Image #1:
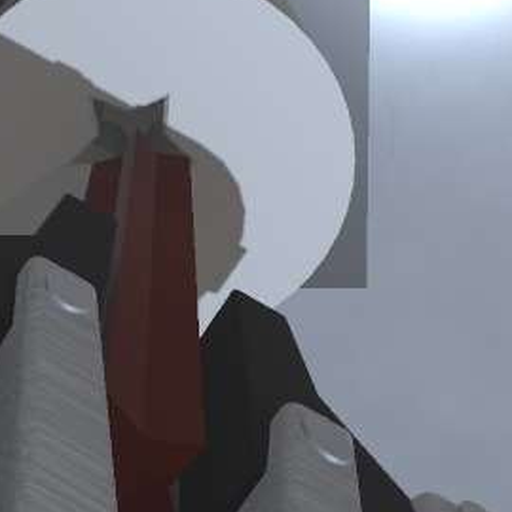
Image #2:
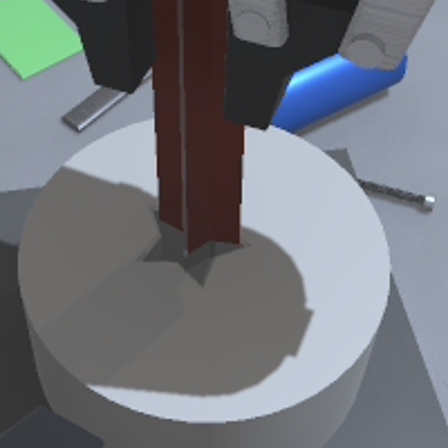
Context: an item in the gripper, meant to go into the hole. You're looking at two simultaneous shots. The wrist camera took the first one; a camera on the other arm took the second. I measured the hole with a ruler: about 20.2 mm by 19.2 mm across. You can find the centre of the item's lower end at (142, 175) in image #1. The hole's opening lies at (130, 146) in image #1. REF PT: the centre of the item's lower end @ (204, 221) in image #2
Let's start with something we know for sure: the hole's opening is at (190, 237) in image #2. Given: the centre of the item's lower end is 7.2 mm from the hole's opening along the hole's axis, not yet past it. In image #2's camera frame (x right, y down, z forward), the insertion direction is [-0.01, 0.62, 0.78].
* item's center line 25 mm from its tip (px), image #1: (135, 256)
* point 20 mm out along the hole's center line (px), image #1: (127, 205)
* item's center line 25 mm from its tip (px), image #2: (204, 129)
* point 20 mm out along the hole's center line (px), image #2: (193, 172)
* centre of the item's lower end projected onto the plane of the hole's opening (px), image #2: (203, 243)
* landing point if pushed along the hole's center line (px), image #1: (143, 155)

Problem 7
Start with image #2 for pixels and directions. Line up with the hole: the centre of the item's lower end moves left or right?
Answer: left

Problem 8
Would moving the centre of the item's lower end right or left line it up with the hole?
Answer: left

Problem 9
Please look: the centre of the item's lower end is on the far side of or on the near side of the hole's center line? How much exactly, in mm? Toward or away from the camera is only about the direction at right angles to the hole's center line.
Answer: 1.3 mm to the near side

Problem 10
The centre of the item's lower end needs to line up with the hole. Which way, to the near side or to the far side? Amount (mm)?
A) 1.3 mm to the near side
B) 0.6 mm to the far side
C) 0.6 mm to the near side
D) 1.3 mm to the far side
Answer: D

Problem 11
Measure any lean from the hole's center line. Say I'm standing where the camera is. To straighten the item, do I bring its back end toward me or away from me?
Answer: Toward

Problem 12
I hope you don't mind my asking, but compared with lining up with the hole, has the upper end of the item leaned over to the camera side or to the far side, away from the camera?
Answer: Far side
